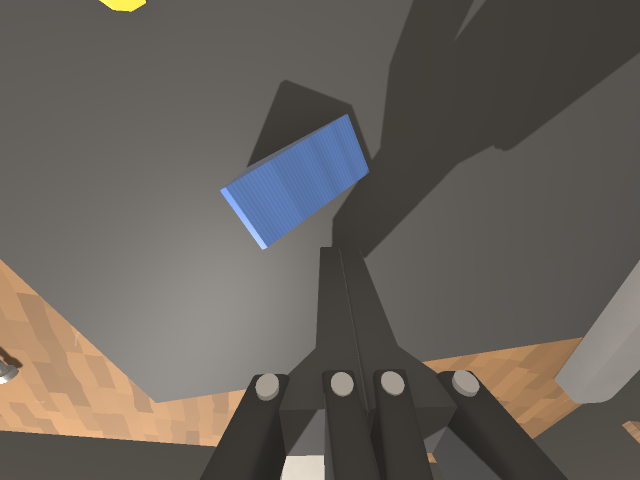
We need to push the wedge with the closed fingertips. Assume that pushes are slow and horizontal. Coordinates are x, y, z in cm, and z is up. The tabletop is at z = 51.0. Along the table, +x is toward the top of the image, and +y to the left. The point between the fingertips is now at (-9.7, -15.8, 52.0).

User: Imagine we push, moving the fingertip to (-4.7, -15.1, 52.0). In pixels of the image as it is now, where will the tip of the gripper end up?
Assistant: (326, 151)

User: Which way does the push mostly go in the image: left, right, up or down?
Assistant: up

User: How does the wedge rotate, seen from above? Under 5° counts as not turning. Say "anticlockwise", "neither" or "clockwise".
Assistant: anticlockwise
